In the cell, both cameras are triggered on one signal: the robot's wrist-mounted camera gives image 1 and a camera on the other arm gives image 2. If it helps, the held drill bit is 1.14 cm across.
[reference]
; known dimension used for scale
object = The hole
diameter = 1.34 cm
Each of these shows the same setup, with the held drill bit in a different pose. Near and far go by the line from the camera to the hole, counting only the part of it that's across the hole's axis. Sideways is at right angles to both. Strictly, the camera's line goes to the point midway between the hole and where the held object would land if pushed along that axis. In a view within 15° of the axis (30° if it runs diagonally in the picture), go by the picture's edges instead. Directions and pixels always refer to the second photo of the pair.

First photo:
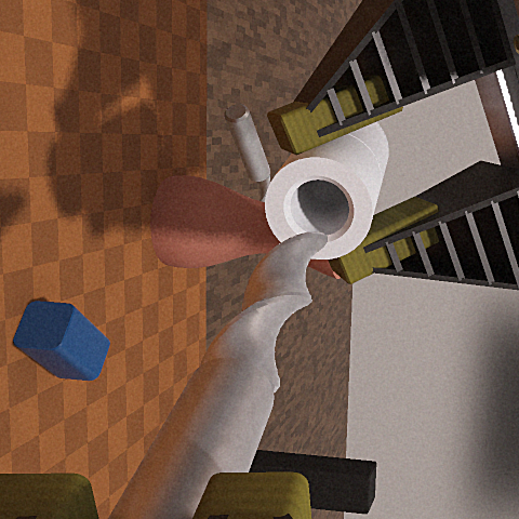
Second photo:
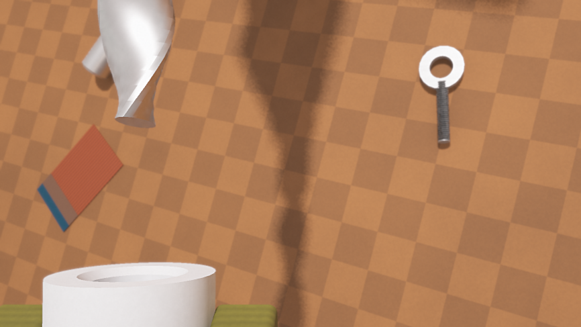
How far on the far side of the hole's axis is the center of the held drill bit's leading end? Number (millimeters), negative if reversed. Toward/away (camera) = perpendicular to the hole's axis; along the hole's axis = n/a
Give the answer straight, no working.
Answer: 0
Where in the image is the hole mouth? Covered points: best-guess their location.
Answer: [134, 273]
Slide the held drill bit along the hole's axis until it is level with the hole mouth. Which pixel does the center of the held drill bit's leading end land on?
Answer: [134, 273]
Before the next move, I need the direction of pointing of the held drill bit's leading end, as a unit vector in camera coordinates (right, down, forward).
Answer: [0.00, 1.00, -0.03]

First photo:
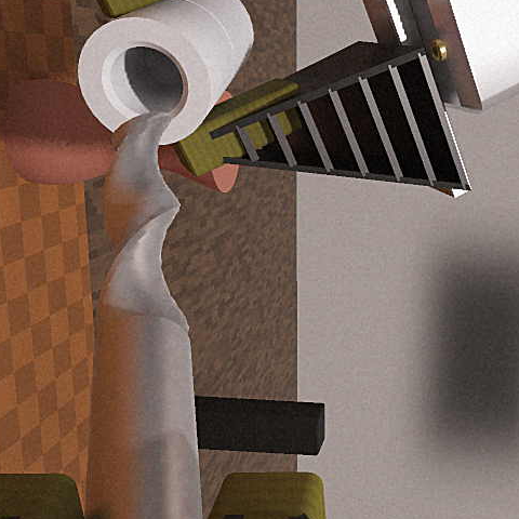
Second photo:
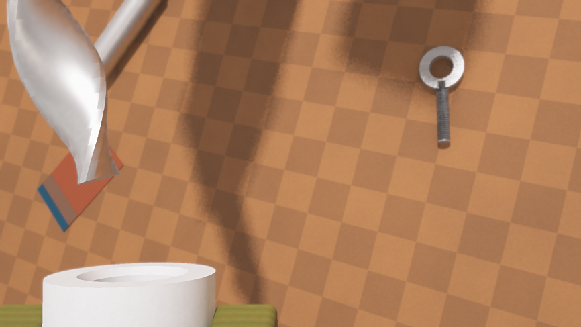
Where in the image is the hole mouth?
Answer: [134, 273]
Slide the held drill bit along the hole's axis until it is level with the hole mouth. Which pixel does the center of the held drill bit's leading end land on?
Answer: [99, 273]
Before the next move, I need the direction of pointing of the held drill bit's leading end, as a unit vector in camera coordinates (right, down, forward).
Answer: [0.29, 0.95, 0.11]

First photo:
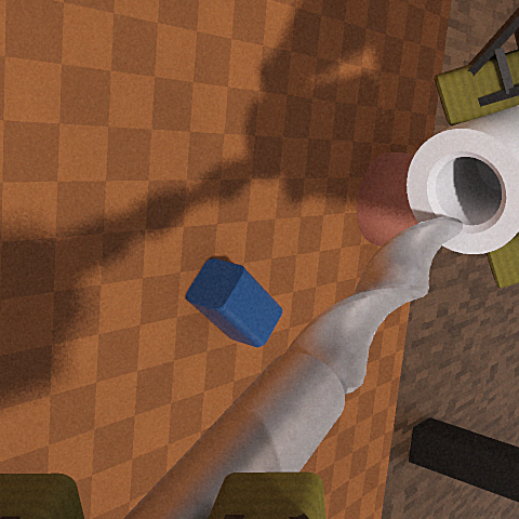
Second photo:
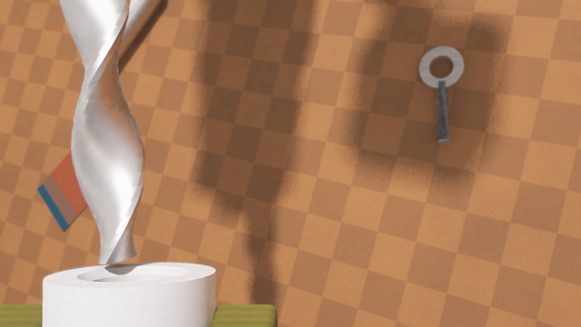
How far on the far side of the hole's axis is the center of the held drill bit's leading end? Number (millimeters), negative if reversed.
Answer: +9
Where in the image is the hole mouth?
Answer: [134, 273]
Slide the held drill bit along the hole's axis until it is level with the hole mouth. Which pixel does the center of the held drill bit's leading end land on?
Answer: [118, 266]
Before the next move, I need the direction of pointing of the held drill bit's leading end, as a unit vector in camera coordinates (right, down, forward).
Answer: [0.08, 1.00, 0.02]
